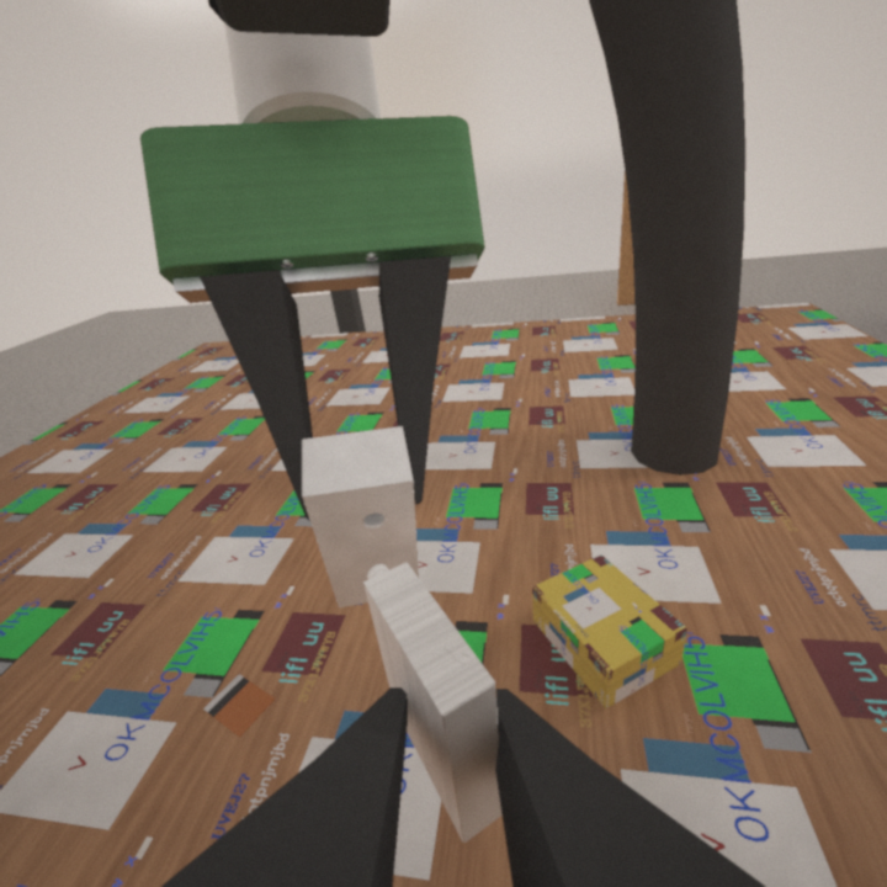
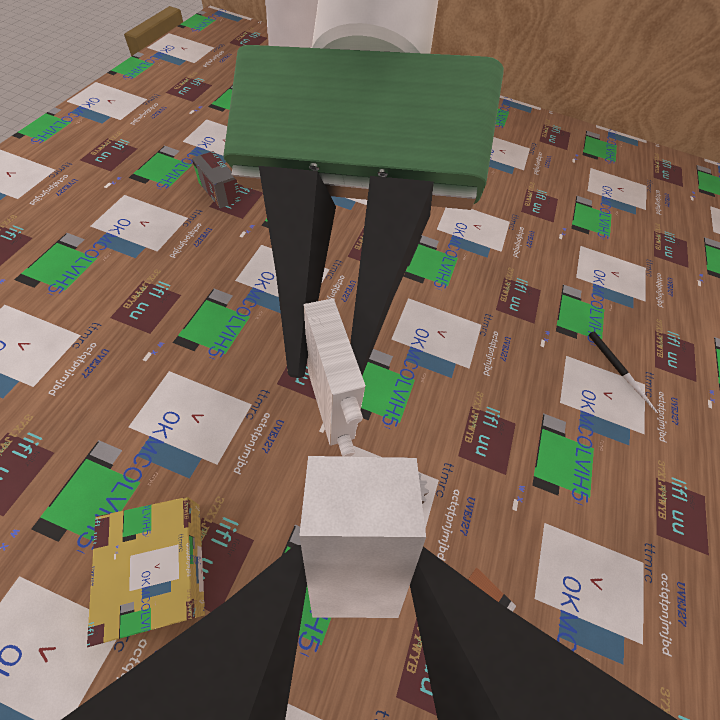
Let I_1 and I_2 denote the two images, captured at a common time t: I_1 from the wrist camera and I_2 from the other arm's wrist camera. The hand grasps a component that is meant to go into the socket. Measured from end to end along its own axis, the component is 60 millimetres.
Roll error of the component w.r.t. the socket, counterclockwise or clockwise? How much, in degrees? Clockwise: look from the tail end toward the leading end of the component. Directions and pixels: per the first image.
0°
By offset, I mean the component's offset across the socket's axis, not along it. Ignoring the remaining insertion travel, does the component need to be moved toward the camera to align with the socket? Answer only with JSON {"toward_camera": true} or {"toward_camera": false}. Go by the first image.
{"toward_camera": false}
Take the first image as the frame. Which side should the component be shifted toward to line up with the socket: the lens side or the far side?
the far side
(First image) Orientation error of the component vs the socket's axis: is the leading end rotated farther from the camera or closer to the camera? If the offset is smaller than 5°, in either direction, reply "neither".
farther
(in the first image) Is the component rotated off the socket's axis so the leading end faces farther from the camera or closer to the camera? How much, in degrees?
farther, 18°
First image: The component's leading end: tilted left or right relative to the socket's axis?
left
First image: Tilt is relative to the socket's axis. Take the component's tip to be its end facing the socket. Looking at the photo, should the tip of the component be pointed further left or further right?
It should be pointed further right.
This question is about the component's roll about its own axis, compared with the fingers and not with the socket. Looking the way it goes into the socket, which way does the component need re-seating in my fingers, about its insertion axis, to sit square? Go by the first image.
Clockwise
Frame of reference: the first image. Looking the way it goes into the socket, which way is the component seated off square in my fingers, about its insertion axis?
Counterclockwise
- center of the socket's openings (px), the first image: (379, 553)
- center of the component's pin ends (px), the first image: (387, 619)
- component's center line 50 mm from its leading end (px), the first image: (459, 740)
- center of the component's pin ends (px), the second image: (351, 440)
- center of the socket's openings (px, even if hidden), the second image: (350, 514)
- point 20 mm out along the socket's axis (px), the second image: (351, 473)
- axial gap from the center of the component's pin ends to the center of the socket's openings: 32.7 mm
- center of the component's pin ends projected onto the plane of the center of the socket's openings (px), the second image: (350, 505)
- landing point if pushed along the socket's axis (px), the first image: (378, 542)
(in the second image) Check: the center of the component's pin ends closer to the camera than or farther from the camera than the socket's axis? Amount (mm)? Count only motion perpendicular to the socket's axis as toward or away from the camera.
closer, 8.1 mm
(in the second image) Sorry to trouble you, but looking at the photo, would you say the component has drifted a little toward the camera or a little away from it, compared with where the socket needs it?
toward
